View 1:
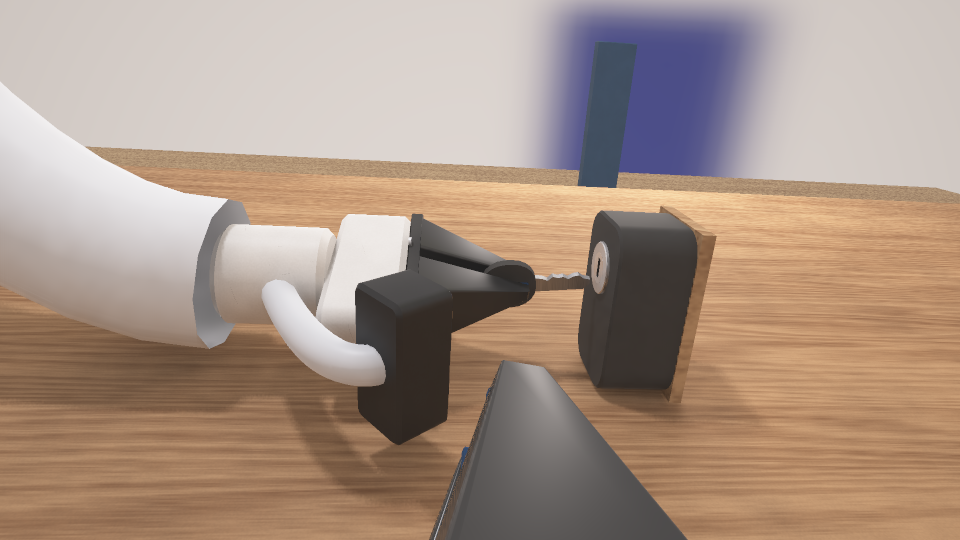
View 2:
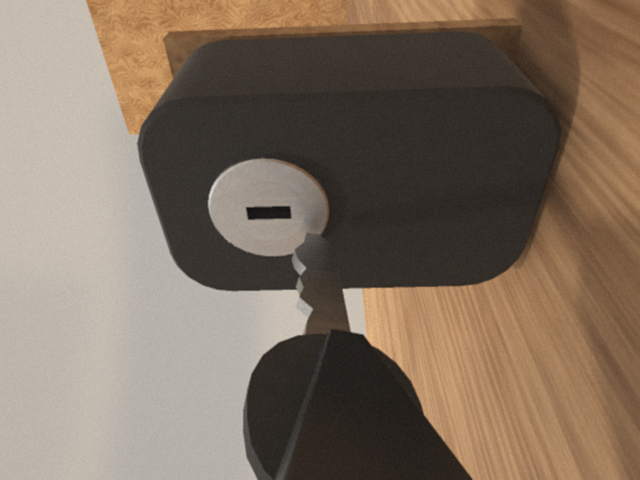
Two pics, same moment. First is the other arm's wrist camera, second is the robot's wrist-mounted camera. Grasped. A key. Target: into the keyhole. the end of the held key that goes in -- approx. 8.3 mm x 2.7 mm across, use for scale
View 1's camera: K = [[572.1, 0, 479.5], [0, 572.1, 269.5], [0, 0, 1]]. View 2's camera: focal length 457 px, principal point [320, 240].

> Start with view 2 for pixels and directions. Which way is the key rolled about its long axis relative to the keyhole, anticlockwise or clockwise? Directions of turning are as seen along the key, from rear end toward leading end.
clockwise
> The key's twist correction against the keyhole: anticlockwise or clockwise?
The twist correction is anticlockwise.
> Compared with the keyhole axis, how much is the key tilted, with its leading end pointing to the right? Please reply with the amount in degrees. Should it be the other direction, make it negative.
-7
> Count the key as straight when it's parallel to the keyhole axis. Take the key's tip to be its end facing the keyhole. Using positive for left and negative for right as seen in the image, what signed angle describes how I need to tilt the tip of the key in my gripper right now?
-7°
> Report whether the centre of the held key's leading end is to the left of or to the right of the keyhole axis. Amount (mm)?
right, 9 mm
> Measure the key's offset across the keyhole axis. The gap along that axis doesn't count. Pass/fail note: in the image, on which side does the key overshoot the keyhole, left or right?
Right
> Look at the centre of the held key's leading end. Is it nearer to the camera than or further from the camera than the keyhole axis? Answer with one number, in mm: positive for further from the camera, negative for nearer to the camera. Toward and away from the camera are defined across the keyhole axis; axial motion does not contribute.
4
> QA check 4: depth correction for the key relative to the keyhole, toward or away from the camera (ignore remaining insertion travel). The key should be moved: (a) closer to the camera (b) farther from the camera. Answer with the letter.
a
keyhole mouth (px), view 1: [598, 267]
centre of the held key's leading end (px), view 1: [589, 279]
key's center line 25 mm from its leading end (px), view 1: [536, 282]
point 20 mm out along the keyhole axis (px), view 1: [555, 266]
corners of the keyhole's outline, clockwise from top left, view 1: [598, 257], [600, 259], [598, 278], [596, 275]
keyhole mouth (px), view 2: [268, 212]
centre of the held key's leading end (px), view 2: [310, 238]
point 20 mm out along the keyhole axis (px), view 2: [257, 285]
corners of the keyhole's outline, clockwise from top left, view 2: [245, 206], [290, 205], [291, 218], [247, 219]
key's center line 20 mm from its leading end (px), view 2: [321, 315]
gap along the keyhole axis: 2 mm
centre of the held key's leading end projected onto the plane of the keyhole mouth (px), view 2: [311, 232]
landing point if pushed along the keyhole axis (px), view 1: [593, 279]
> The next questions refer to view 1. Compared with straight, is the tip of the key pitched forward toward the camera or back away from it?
The tip is pitched forward toward the camera.
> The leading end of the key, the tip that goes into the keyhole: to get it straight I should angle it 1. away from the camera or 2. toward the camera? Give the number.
1
